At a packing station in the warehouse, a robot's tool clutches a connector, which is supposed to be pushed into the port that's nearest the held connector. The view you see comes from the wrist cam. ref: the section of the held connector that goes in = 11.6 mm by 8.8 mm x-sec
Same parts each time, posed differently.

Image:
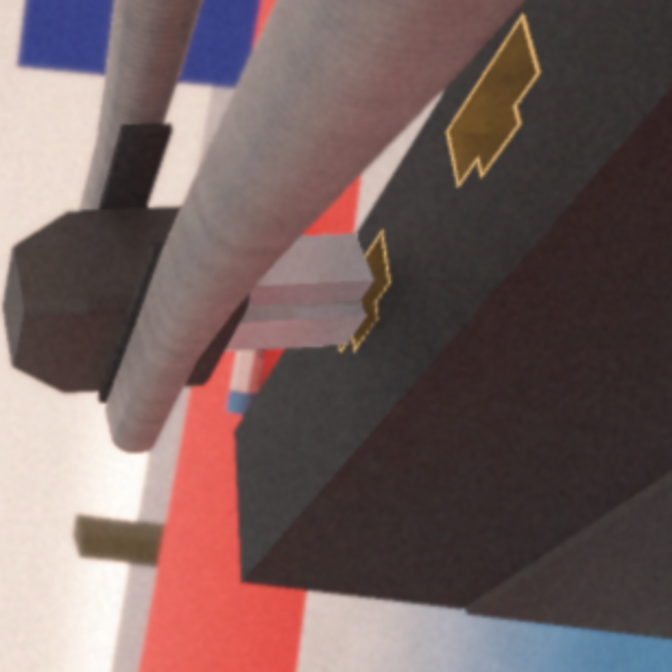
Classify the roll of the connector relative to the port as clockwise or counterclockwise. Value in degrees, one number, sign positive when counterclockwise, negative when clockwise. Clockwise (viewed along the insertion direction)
0
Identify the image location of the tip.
x=343, y=291

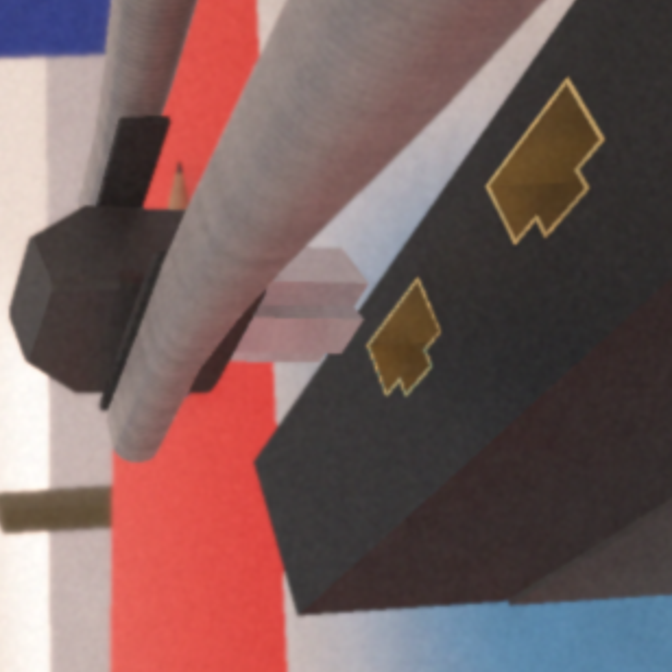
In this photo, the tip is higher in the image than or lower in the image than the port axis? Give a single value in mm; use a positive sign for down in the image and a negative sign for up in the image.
-4
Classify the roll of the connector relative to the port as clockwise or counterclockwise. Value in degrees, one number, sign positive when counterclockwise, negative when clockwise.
12
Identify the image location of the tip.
x=332, y=306

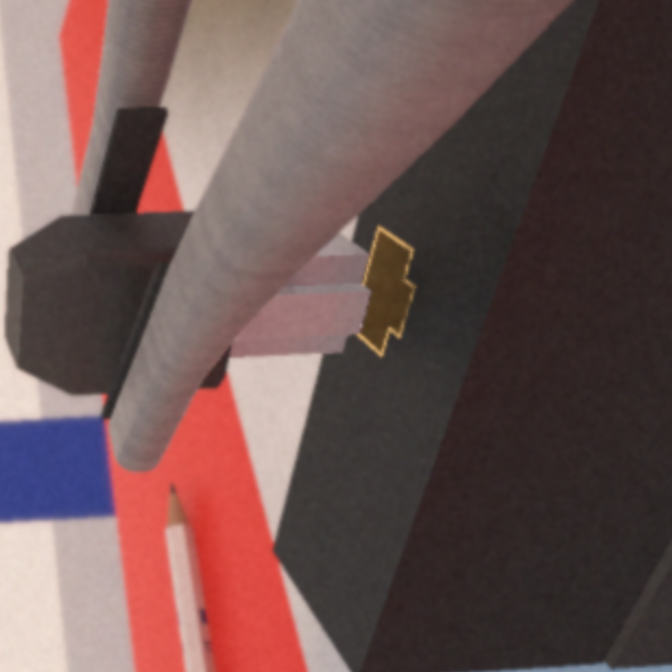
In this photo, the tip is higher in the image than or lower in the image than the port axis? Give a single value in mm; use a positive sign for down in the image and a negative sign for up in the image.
0
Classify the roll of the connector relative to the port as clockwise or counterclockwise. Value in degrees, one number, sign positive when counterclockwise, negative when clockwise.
0
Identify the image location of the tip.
x=343, y=293

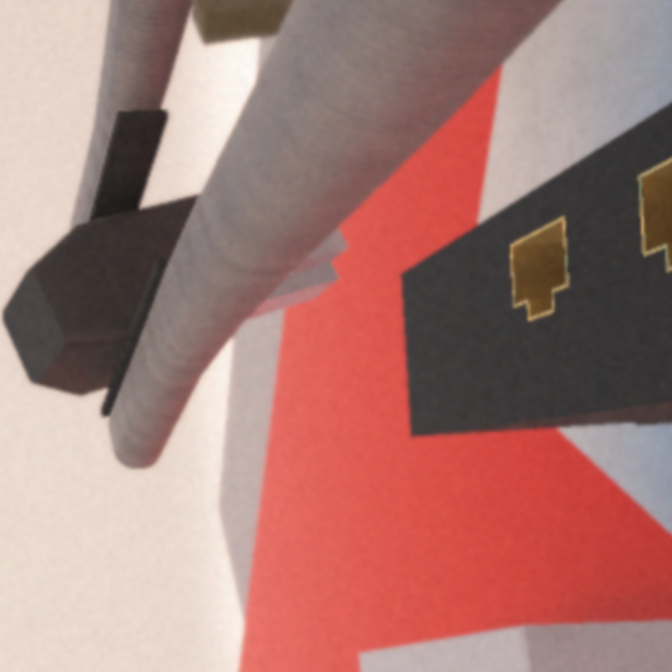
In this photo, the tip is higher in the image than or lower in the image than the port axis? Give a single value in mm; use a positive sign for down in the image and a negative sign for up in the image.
-4
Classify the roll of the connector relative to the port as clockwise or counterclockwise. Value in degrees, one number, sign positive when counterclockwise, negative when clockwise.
14
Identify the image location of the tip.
x=306, y=249

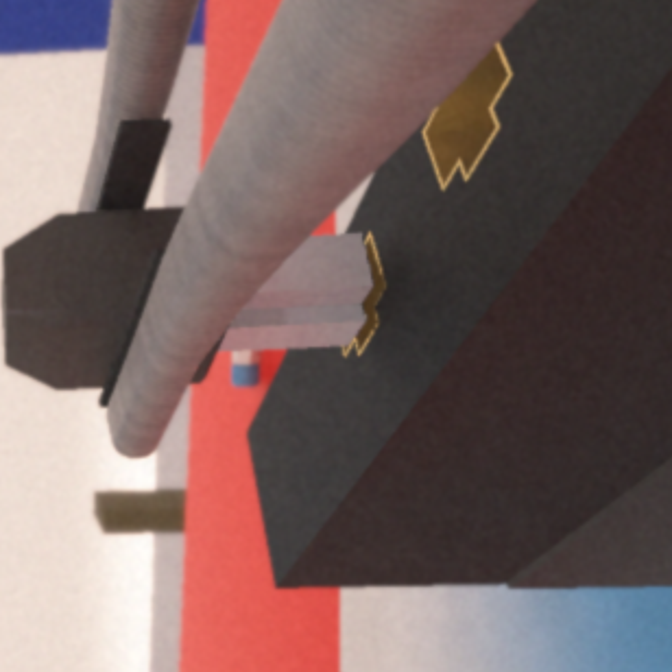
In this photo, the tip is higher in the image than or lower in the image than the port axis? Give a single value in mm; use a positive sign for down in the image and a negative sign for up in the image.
-1
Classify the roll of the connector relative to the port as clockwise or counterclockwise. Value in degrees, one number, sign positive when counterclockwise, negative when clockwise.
-6
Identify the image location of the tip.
x=349, y=290

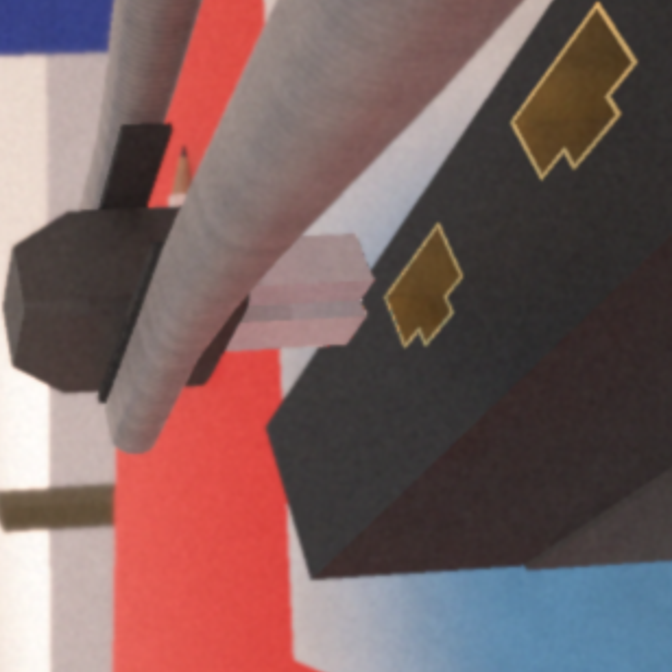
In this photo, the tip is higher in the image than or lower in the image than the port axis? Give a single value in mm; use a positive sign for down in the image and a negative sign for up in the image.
0
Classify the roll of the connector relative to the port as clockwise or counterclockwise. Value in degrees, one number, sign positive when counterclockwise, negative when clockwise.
0
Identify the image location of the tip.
x=343, y=291

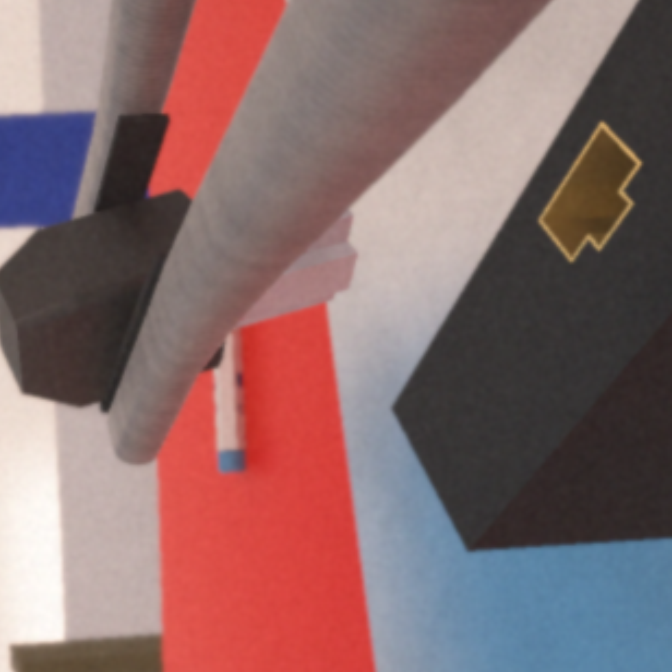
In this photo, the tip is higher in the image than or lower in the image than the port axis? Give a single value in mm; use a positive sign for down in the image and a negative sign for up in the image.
4
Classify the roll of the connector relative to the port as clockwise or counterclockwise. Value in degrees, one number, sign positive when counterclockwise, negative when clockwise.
2
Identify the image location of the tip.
x=329, y=241

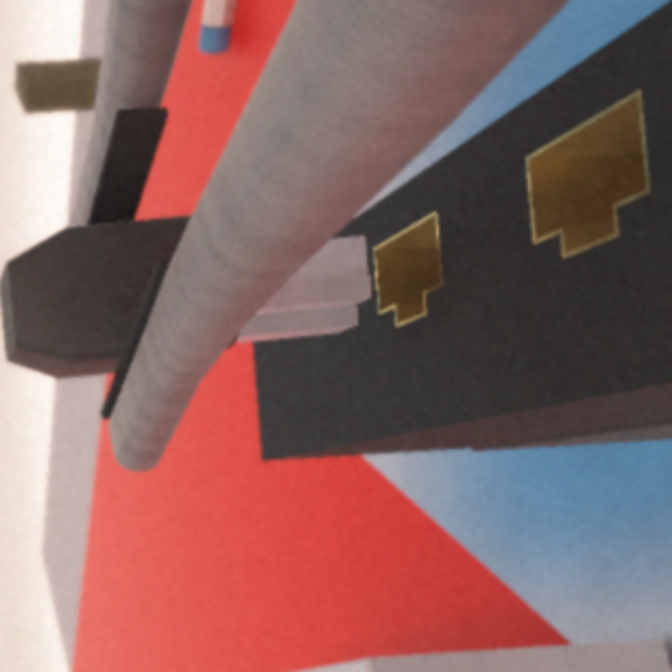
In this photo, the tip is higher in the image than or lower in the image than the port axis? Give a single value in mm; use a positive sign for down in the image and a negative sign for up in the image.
1
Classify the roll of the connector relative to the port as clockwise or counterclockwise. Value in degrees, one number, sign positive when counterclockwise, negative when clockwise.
-2
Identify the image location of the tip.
x=344, y=279
